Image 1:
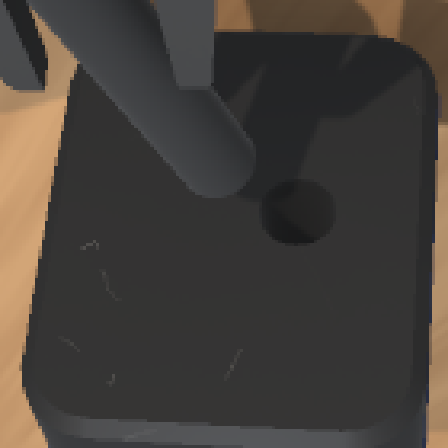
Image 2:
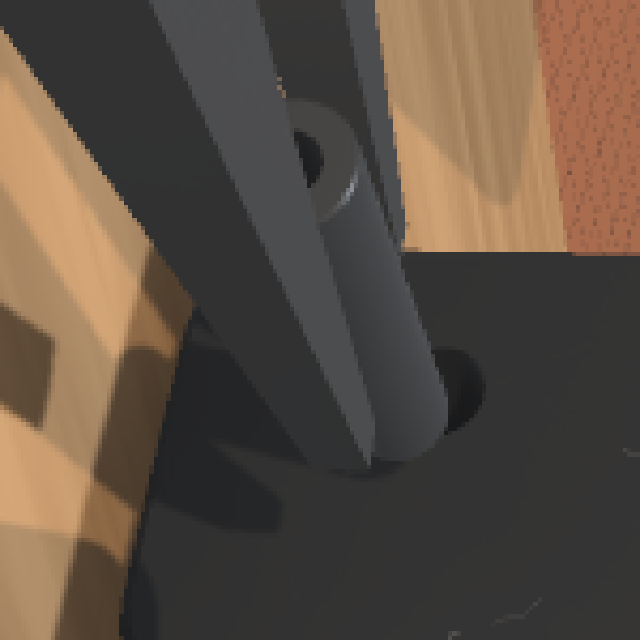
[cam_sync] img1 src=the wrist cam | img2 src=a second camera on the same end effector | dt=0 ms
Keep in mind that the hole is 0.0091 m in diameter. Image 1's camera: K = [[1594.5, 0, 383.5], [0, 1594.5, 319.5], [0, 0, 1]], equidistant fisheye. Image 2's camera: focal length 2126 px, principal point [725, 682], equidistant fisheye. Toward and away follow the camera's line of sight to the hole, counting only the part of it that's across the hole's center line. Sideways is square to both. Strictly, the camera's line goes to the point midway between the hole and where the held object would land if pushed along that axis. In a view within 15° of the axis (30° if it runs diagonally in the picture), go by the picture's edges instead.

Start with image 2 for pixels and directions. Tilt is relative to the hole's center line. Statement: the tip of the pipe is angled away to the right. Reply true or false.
false
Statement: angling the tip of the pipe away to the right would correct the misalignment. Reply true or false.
true
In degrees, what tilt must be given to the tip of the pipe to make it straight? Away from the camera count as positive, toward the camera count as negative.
-15.6°
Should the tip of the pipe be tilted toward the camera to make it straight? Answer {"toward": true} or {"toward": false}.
{"toward": true}
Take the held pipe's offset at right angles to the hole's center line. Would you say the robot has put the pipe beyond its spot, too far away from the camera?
No
